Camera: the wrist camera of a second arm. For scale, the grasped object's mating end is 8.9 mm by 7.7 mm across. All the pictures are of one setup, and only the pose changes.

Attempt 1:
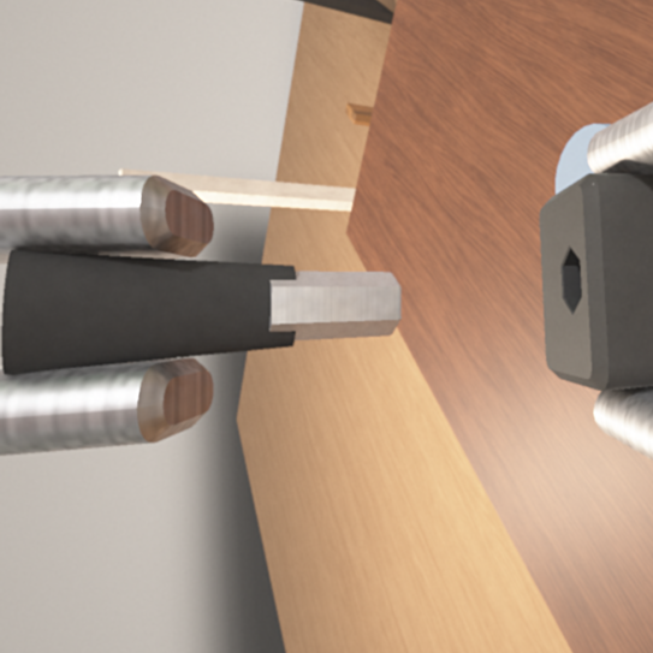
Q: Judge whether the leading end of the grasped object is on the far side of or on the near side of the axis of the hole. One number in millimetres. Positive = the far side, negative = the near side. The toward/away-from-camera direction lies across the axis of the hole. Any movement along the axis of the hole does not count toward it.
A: +5
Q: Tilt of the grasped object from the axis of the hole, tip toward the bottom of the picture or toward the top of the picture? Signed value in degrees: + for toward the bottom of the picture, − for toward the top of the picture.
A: +1.6
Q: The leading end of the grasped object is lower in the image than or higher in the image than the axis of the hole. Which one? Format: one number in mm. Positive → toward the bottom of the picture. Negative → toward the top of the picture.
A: +2
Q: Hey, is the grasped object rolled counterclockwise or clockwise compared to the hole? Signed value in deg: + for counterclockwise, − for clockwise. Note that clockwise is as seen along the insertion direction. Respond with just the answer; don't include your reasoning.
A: 0.0
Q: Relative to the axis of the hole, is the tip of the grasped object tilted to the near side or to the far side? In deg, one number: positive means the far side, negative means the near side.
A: +15.5

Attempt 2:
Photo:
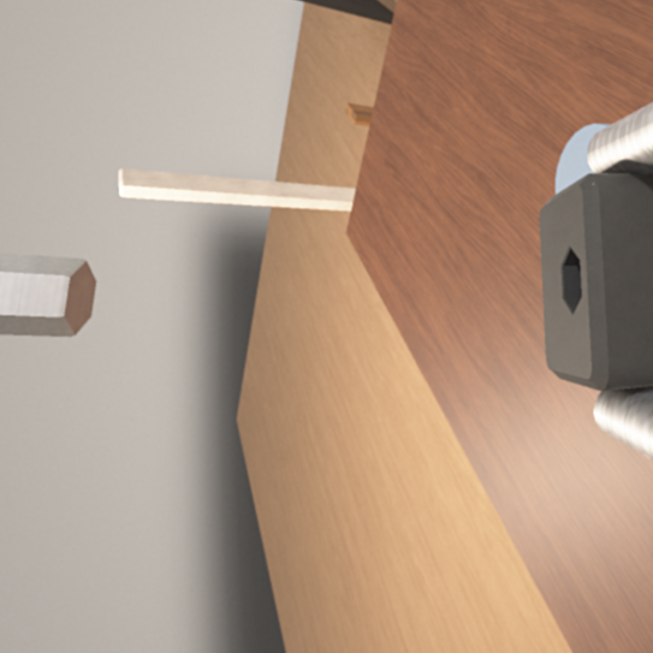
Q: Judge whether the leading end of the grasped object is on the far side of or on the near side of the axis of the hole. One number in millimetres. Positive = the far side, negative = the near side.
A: 0
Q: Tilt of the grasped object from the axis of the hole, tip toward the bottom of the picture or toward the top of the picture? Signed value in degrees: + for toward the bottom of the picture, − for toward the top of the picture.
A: +6.0
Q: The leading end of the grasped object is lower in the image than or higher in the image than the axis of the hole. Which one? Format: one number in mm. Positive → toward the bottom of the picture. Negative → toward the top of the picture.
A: 0
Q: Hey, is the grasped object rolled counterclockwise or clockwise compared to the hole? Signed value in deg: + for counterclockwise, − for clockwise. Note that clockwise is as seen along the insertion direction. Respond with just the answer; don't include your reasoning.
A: 0.0

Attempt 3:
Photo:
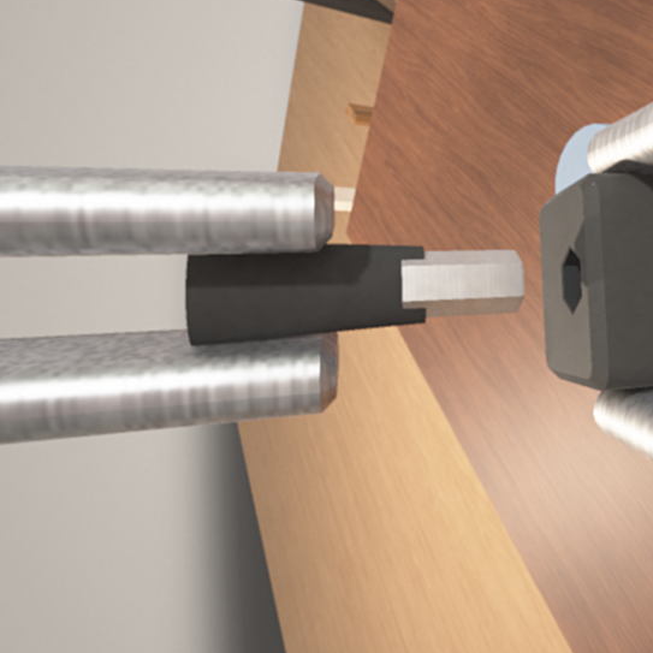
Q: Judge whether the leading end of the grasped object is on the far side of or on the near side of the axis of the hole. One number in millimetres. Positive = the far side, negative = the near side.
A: 0
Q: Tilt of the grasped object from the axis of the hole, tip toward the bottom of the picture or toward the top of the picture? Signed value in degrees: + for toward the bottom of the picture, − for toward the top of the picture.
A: 0.0
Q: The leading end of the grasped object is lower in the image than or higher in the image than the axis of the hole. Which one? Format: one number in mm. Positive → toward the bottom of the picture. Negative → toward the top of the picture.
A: 0
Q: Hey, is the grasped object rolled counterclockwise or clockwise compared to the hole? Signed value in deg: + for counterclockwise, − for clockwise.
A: 0.0
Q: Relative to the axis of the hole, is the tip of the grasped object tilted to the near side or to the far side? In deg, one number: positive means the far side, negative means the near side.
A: 0.0

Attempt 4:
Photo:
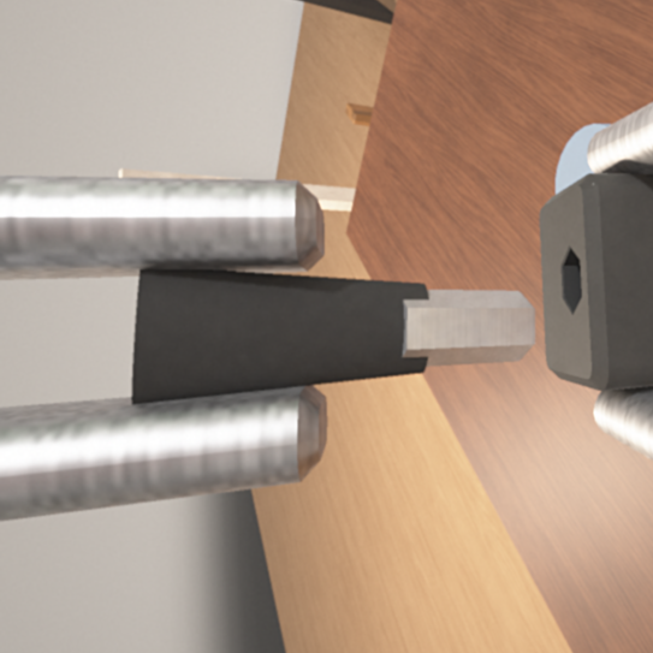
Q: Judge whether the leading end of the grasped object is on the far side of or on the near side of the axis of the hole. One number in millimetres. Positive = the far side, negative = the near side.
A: -8
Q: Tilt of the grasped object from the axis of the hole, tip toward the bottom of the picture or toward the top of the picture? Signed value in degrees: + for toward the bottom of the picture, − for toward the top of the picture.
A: +2.5
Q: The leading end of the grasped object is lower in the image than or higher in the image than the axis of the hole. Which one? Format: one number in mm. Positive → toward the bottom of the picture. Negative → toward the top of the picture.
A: +6
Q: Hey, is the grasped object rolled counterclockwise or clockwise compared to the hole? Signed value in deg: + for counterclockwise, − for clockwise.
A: -0.1
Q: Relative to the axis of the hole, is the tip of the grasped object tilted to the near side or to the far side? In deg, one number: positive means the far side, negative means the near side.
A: +13.7

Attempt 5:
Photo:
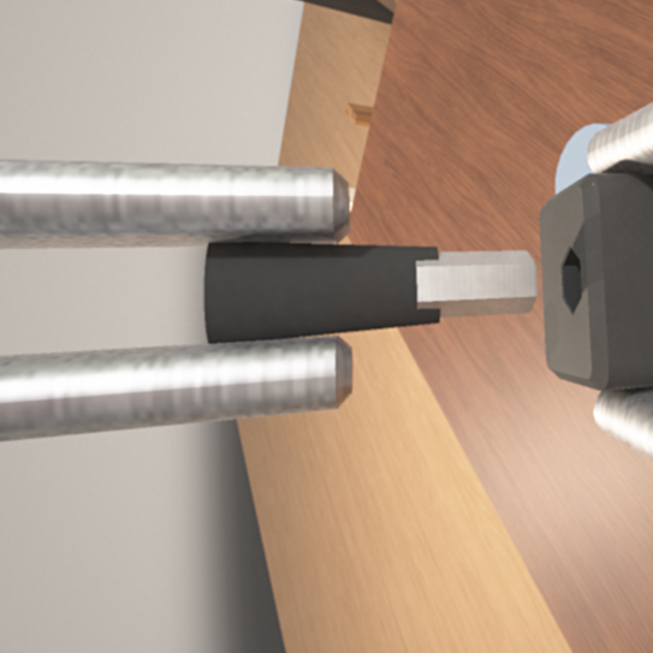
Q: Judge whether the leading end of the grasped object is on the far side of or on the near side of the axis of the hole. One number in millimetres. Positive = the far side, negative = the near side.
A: 0
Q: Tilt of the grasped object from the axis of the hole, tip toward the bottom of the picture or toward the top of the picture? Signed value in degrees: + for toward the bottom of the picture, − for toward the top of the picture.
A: 0.0
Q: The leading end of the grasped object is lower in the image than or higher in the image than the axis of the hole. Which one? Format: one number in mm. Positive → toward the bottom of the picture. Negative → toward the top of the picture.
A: 0
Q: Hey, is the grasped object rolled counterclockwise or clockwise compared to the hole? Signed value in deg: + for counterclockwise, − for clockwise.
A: 0.0
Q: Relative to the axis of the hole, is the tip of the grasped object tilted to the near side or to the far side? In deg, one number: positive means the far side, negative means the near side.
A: 0.0

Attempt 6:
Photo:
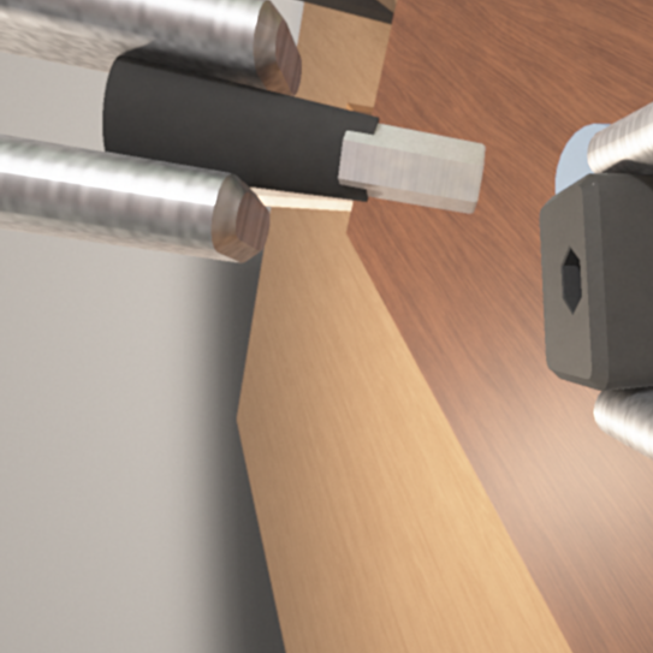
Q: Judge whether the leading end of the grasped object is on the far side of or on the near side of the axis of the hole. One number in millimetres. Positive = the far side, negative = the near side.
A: -8
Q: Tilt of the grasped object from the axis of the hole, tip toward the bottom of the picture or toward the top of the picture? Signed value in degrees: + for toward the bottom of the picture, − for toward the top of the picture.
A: +9.9
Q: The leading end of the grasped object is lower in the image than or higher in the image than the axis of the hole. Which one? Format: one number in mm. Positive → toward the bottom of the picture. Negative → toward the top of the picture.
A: -14
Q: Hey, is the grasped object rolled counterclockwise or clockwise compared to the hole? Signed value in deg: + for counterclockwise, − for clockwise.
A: -21.2
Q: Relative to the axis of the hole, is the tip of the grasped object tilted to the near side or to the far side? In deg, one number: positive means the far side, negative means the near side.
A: -6.4

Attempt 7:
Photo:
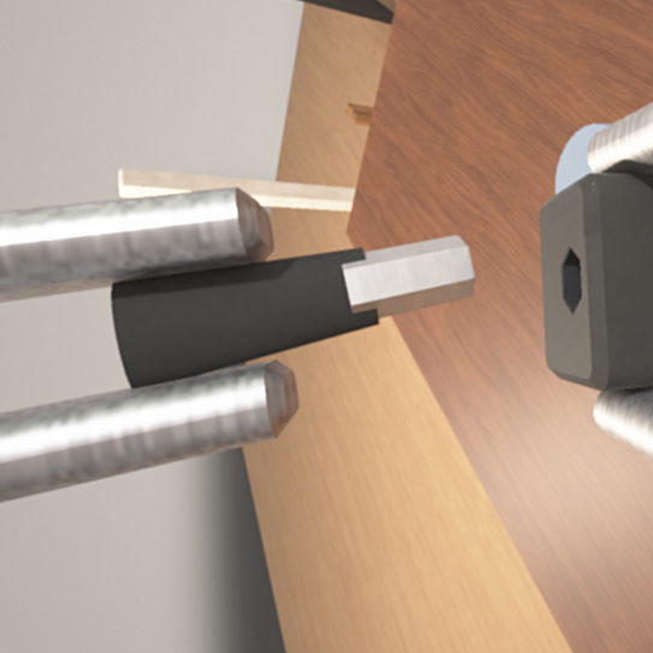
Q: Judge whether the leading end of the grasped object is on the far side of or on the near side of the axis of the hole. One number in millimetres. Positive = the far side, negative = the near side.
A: +1
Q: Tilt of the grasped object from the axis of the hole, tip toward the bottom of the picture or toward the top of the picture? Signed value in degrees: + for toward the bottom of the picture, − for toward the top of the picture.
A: -10.4
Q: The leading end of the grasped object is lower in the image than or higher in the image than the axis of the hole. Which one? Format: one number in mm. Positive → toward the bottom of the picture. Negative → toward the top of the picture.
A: -3
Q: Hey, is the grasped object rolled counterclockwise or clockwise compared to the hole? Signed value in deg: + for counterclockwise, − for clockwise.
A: +3.0
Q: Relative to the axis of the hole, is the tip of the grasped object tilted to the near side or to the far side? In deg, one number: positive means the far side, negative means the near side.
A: +4.0

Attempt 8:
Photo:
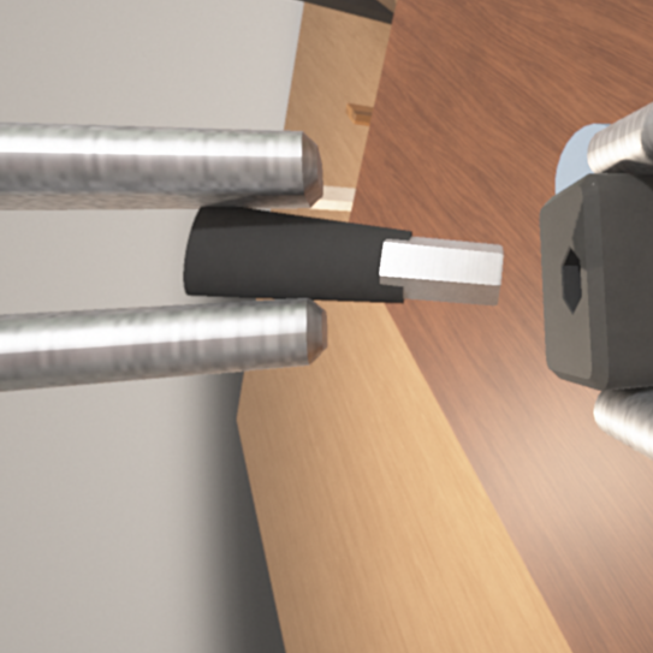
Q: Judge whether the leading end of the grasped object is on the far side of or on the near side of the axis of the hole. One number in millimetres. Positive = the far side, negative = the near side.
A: +1
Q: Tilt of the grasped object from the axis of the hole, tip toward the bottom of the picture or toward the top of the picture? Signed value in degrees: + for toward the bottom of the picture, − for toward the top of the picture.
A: +7.1
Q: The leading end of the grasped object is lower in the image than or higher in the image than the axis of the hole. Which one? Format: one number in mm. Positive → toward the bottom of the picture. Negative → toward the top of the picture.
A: -1
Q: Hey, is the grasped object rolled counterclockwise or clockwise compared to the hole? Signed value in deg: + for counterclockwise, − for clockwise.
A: +7.9
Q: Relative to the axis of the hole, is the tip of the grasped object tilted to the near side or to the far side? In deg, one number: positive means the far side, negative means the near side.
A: -9.9
